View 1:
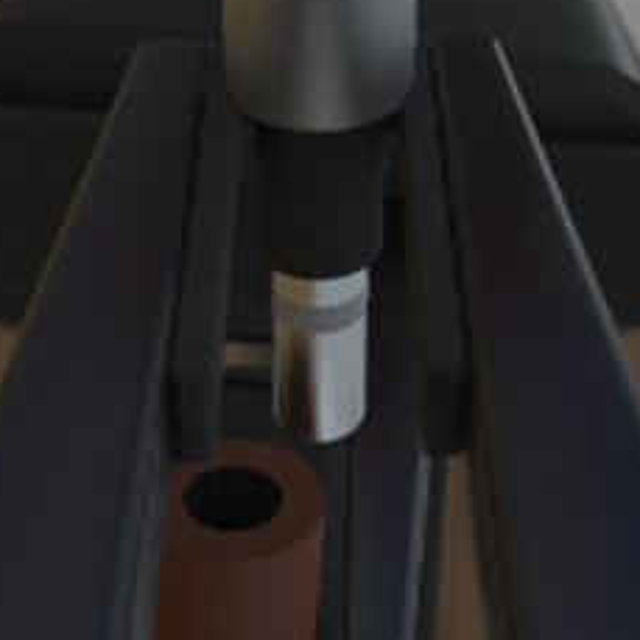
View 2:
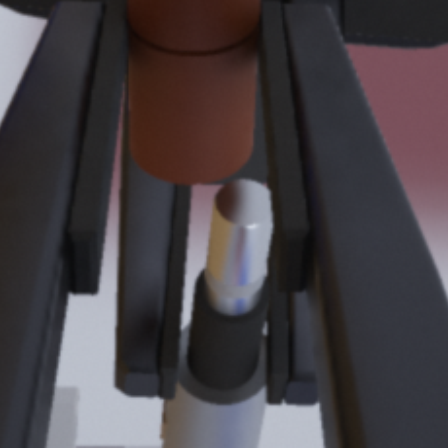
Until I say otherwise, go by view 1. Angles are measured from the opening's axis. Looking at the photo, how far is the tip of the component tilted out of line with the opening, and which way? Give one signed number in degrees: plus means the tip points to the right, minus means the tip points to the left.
3°
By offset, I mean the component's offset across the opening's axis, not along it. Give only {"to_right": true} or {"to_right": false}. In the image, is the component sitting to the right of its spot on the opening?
{"to_right": true}
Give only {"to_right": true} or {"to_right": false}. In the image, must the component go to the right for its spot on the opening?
{"to_right": false}
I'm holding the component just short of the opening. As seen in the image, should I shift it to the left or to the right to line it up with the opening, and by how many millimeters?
To the left, 5.8 mm
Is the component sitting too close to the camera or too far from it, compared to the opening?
Too far
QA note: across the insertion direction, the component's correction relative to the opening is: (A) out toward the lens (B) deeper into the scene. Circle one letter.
A
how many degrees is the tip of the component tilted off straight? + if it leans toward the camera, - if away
-6°
